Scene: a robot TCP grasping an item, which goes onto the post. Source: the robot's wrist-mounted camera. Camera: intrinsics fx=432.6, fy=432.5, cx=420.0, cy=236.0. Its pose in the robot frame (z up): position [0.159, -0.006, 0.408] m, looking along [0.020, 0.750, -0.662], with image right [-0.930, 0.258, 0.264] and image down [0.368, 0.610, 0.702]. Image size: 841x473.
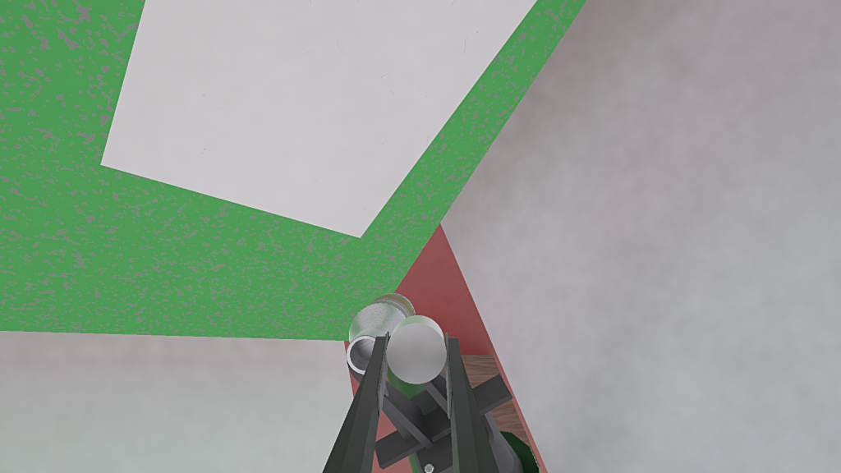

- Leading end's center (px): (417, 341)
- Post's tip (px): (365, 354)
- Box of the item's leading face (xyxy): [391, 315, 444, 368]
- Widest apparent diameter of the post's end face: 39 px
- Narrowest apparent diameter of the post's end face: 38 px
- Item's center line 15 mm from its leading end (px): (416, 351)
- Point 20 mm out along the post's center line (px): (356, 368)
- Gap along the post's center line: 10.6 mm
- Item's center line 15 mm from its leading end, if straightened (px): (415, 351)
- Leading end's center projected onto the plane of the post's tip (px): (418, 336)
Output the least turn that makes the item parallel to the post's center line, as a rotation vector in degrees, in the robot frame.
[0, 1, 1]
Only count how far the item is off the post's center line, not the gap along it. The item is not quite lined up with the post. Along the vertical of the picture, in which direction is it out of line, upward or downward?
Upward
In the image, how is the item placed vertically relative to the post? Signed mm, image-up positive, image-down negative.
+7.4 mm
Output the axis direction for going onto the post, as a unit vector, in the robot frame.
[0.00, 0.78, -0.63]
